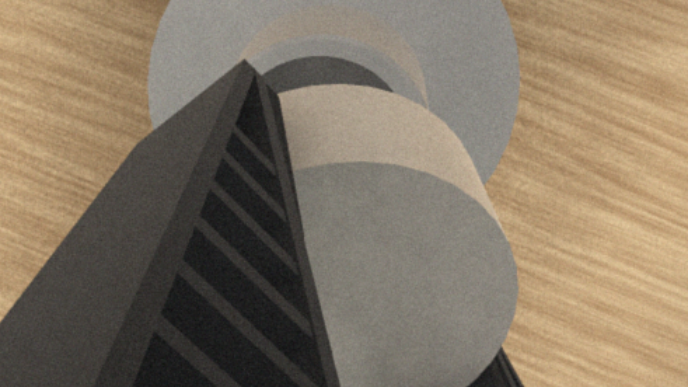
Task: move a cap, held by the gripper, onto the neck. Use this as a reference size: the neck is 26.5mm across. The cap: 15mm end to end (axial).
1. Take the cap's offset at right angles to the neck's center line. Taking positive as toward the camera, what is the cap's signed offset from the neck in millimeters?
-0.7 mm
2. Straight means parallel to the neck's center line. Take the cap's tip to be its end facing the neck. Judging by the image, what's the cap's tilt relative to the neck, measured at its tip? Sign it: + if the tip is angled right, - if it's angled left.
-11°
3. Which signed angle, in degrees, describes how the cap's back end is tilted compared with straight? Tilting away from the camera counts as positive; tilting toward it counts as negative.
+11°
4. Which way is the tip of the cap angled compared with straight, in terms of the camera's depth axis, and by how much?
Toward the camera, 11°
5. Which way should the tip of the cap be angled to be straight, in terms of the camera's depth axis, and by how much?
Away from the camera, 11°
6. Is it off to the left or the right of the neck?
right
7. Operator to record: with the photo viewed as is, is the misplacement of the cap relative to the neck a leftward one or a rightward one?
Rightward
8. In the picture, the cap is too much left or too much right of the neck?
Too much right
